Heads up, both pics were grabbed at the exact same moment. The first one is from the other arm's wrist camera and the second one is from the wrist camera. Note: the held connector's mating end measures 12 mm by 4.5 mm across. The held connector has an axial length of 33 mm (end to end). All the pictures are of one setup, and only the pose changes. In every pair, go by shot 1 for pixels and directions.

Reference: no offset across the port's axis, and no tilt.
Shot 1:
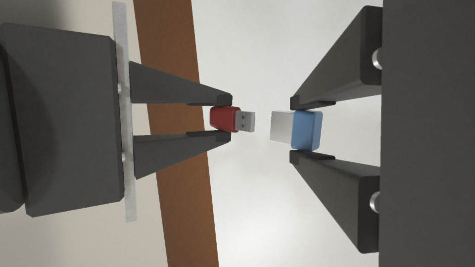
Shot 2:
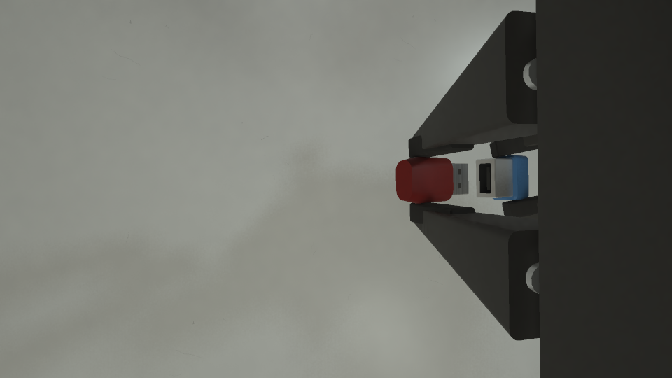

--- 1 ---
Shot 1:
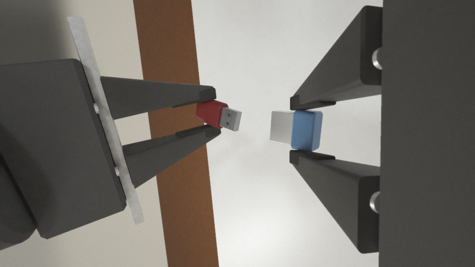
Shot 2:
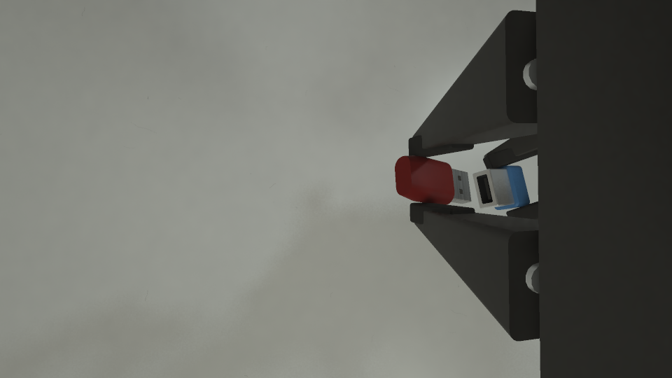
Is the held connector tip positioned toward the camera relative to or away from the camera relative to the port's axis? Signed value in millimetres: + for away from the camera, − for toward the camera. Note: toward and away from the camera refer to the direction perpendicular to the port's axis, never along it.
-5.6
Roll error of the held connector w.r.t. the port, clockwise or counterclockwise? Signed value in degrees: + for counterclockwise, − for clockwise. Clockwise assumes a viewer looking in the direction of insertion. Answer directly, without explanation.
1
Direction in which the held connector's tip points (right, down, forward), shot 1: [0.77, 0.31, -0.56]
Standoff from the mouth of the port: 21.3 mm

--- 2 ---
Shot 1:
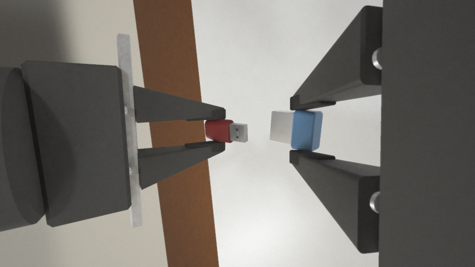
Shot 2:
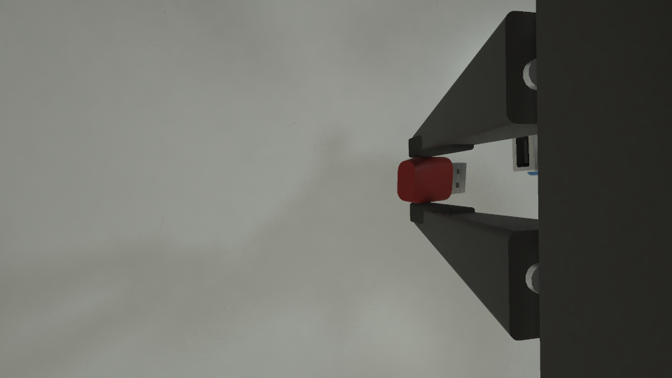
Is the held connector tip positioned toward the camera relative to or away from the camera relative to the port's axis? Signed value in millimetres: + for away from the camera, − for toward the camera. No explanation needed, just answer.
11.8
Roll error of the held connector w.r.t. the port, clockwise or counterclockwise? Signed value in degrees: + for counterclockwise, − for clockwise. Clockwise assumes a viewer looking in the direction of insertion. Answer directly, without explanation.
-7
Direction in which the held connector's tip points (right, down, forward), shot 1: [0.84, 0.11, -0.53]
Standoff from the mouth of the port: 26.4 mm

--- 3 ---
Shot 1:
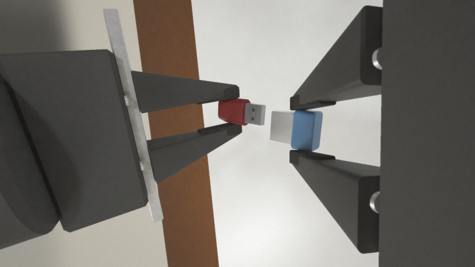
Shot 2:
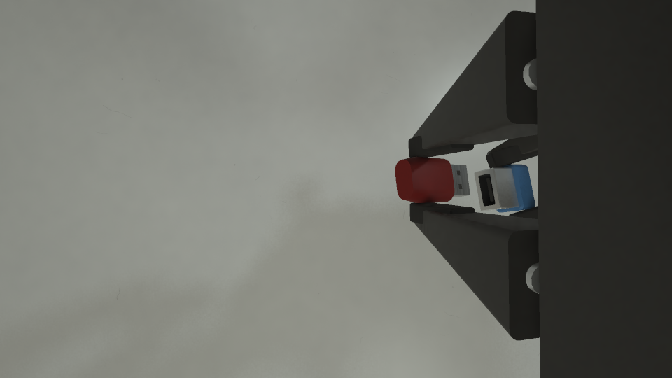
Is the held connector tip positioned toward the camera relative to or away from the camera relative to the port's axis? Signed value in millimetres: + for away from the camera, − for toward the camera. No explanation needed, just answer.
2.3
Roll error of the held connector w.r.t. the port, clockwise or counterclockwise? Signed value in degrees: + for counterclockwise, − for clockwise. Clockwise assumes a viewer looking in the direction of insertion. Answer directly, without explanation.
-1
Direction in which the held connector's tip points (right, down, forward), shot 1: [0.78, 0.18, -0.60]
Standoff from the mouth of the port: 9.5 mm
